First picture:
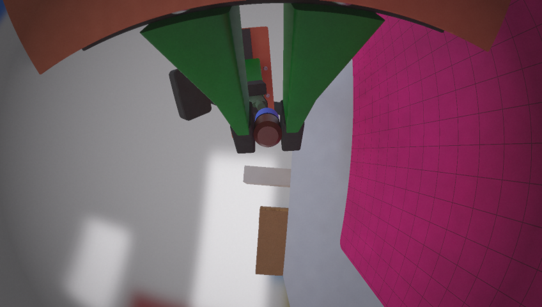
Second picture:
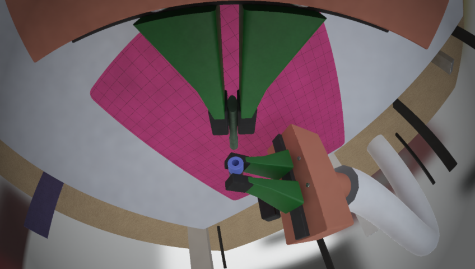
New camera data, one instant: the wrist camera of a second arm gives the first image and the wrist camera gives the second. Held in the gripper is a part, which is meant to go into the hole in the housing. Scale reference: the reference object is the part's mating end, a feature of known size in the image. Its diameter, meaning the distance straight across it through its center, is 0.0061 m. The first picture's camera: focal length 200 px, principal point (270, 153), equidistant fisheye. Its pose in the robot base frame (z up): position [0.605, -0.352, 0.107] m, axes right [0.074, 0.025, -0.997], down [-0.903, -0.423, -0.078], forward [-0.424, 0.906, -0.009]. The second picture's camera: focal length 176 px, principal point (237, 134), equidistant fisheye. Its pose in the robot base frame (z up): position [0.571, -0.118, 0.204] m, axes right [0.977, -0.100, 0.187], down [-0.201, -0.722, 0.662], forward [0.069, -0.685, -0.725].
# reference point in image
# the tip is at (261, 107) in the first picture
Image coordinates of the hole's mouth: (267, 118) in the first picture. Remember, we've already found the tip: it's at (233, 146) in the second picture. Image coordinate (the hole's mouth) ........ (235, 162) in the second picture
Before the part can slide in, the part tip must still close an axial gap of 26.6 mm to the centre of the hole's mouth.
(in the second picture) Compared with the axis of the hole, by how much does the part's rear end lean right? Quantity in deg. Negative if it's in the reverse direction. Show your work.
Tip at (233, 146)
30 mm back along its center line: (233, 121)
If it were straight, that would be at (231, 115)
The difference has a component of 0.7 px right
At about 1.65 px/mm, that's 0.7 / 1.65 = 0.4 mm
Its rear end leans asin(0.4 / 30) = 1° that way, so its tip points left
=> 1
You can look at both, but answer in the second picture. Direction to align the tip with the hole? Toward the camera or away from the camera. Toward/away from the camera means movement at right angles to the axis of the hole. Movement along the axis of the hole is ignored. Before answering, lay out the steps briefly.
The second picture: tip at (233, 146), hole at (235, 162)
The first picture: tip at (261, 107), hole at (267, 118)
Let g be the gap along the axis, d the offset away from the second picture's camera, and s the offset to the right in the second picture
s ≈ -0.3 mm
In the second picture it looks 12.0 mm out along the axis: 0.57 g + 0.82 d = 12.0
In the first picture it looks -3.6 mm across the axis (right is positive): 1.0 d - 0.01 s = -3.6
Solving: g = 26.2 mm, d = -3.6 mm
=> Away
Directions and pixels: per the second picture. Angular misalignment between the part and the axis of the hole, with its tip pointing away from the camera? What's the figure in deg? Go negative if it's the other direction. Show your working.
If it were straight, the part would be seen about 40° from end-on
It's seen about 30° from end-on
Its rear end leans 40 - 30 = 10° toward the camera, so its tip points away from the camera
=> 10
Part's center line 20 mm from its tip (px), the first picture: (257, 100)
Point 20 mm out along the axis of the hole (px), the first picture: (266, 109)
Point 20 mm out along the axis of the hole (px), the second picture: (234, 148)
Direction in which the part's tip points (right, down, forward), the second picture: [0.00, 0.56, 0.83]
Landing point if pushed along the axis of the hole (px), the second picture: (235, 166)
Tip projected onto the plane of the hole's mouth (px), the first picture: (260, 119)
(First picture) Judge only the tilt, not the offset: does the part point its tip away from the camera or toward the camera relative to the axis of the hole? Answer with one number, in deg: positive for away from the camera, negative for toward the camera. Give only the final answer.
0
